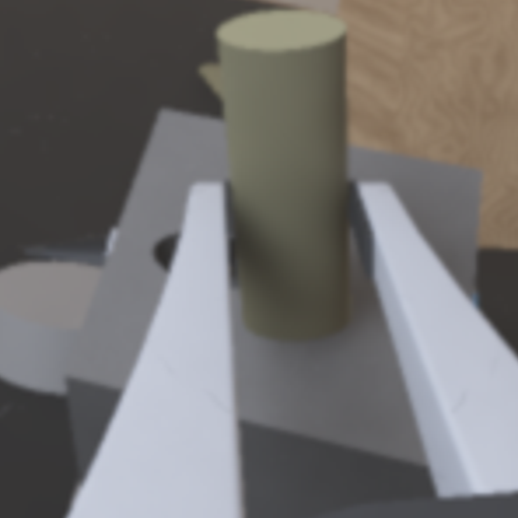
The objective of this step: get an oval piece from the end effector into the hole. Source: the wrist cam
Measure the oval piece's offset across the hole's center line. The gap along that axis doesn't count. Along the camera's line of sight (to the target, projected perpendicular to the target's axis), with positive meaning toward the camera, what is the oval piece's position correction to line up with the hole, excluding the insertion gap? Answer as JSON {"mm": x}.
{"mm": -11.9}
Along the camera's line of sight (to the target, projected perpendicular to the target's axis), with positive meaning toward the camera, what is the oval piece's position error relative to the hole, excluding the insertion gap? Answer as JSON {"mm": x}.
{"mm": 11.9}
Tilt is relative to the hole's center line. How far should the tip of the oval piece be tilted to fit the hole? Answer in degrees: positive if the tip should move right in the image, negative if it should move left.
-2°
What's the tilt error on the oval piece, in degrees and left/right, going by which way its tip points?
2° right
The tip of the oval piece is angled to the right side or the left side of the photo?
It is angled to the right side.
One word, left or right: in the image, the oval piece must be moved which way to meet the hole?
left
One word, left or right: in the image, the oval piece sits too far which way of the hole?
right
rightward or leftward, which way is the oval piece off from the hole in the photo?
rightward
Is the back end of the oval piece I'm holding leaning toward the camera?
No.
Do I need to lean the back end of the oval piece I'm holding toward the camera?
Yes.
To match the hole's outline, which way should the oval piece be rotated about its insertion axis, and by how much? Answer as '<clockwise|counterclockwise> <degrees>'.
clockwise 15
